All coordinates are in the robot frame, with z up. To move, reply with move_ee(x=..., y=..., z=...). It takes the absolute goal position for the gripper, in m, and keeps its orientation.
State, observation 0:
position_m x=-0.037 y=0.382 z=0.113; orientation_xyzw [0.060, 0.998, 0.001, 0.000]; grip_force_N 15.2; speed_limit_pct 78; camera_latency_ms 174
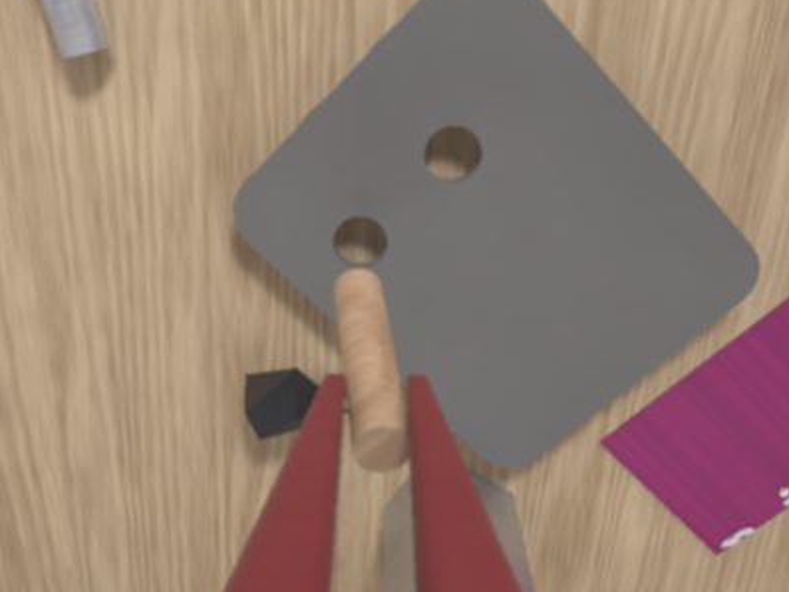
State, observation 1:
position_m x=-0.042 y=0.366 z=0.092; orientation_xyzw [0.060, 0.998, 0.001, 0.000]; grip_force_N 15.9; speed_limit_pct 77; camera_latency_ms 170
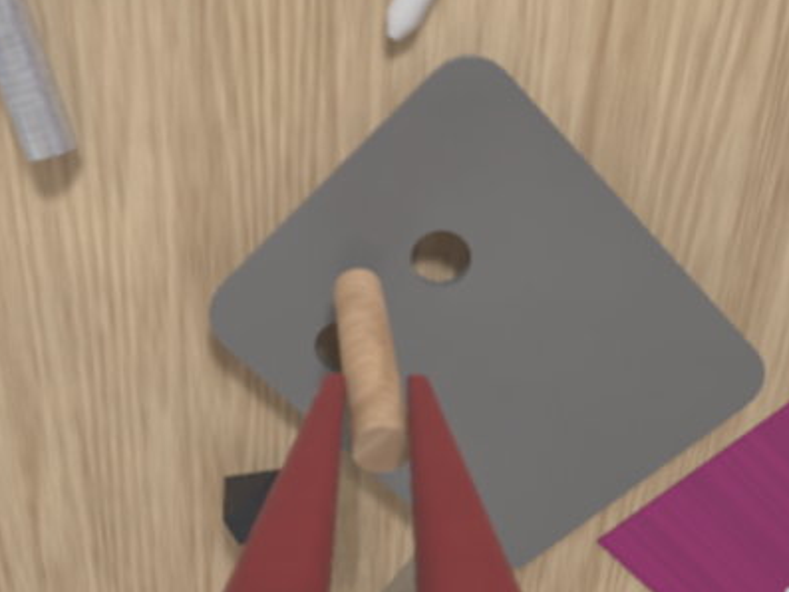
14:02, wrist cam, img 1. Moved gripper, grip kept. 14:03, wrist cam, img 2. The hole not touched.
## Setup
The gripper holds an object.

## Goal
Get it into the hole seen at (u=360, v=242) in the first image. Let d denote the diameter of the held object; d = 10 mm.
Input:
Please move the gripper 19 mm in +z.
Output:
move_ee(x=-0.042, y=0.366, z=0.111)
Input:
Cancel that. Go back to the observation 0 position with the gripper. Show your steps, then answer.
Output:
Now at x=-0.042 y=0.366 z=0.092
Move by x=0.005 y=0.016 z=0.021
x: -0.042 + 0.005 = -0.037
y: 0.366 + 0.016 = 0.382
z: 0.092 + 0.021 = 0.113
=> move_ee(x=-0.037, y=0.382, z=0.113)
